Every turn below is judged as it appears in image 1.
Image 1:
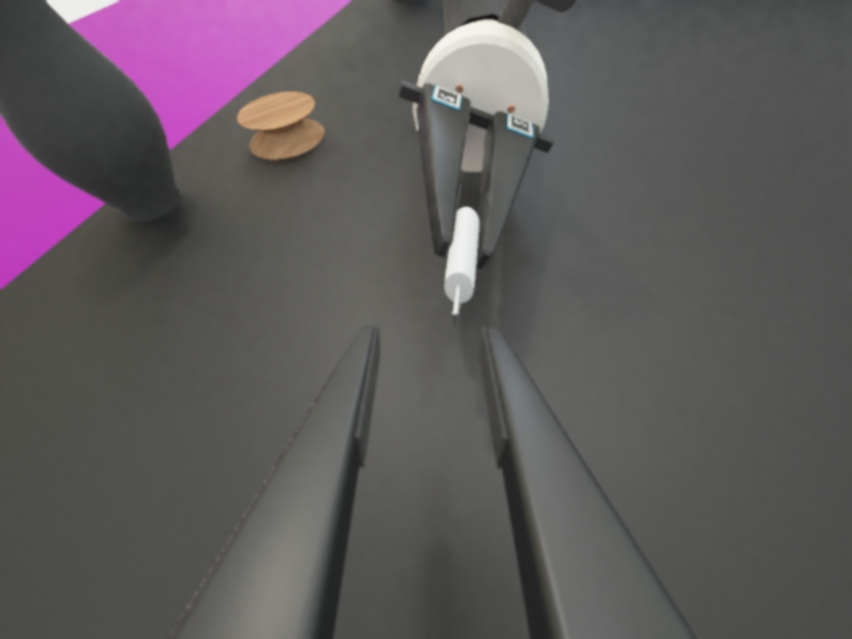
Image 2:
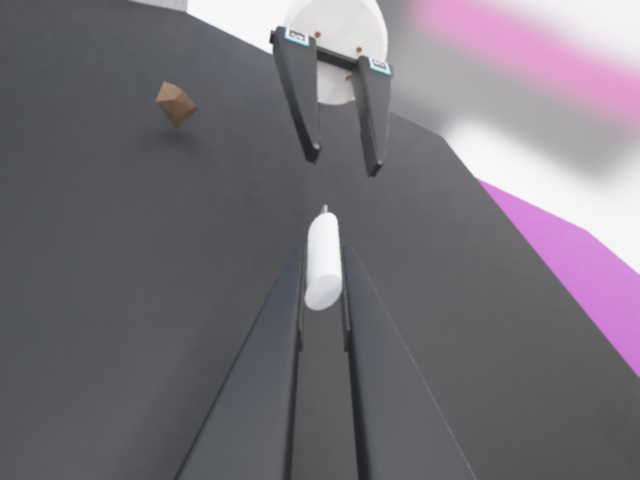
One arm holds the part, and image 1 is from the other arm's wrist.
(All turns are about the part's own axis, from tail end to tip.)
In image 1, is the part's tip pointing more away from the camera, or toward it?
toward
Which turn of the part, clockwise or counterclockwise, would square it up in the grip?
clockwise
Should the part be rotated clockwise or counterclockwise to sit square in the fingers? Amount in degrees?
clockwise, 21°
